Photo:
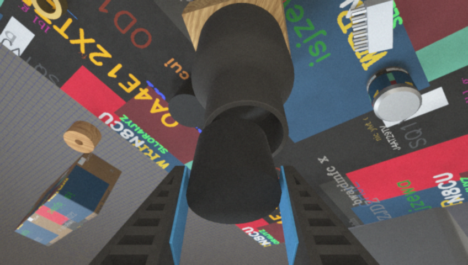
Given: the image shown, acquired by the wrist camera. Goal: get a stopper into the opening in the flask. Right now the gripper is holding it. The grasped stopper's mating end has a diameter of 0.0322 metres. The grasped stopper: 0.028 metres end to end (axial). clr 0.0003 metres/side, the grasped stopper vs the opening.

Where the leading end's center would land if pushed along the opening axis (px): (232, 139)
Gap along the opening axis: 3.2 mm
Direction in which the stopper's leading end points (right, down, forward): [-0.03, -0.66, 0.75]
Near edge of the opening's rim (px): (245, 105)
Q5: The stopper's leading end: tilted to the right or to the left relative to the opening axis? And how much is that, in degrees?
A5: 1° left
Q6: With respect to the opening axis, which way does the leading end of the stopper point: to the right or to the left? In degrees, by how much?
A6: 1° left
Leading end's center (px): (232, 144)
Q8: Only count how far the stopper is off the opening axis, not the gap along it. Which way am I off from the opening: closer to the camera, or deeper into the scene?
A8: Deeper into the scene.
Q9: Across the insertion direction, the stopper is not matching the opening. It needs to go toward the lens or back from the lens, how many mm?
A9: Toward the lens, 1.6 mm.
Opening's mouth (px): (245, 136)
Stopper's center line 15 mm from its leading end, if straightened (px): (232, 170)
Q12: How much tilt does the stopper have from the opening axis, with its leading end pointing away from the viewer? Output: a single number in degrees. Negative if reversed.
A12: -1
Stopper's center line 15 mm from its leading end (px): (233, 171)
